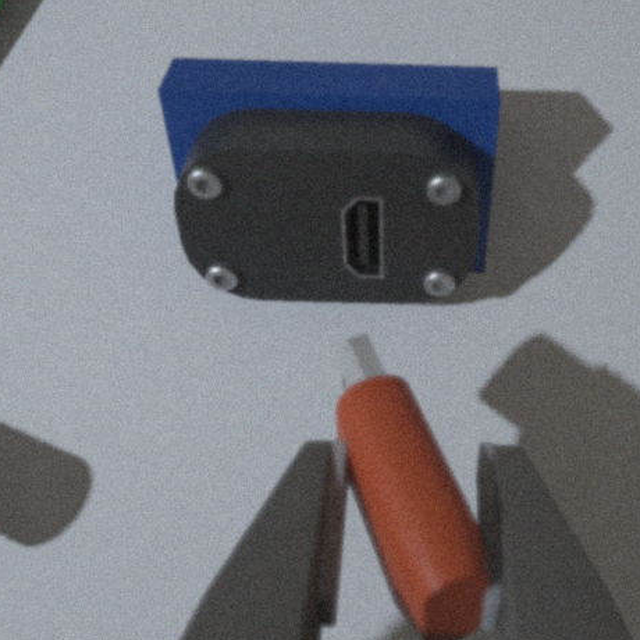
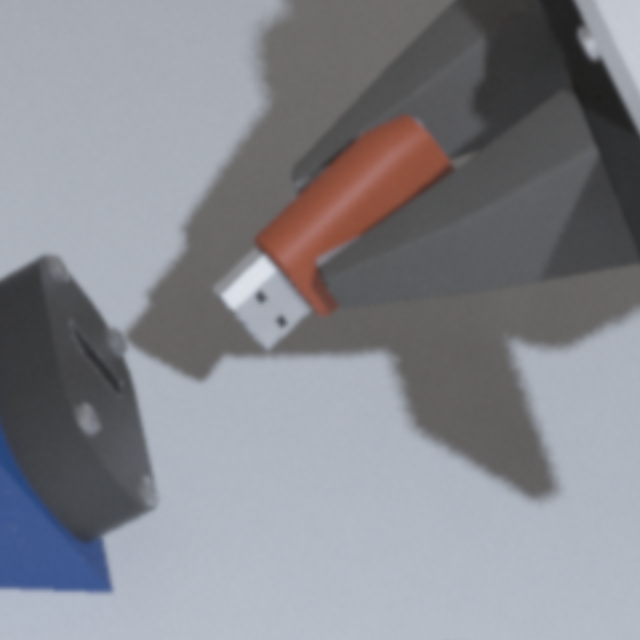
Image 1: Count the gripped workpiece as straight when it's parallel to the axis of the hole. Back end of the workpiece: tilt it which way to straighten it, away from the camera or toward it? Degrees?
Away from the camera, 5°
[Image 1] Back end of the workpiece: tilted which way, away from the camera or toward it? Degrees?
Toward the camera, 5°
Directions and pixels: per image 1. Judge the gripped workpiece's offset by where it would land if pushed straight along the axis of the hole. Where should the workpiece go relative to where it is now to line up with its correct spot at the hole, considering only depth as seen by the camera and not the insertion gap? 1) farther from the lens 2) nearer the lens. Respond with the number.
2
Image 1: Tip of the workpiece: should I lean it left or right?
Right.
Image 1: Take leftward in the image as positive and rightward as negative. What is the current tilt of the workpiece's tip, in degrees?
21°
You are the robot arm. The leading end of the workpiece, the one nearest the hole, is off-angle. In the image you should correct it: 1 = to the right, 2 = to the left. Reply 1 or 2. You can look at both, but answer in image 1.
1
